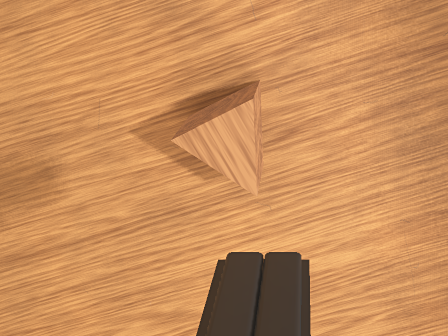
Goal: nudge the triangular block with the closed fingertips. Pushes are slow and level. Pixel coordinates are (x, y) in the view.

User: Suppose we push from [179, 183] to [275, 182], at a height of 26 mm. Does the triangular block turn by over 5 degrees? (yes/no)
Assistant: yes

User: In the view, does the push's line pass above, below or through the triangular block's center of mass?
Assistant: Below it

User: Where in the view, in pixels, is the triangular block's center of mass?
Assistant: [232, 132]

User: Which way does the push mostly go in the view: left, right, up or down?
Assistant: right
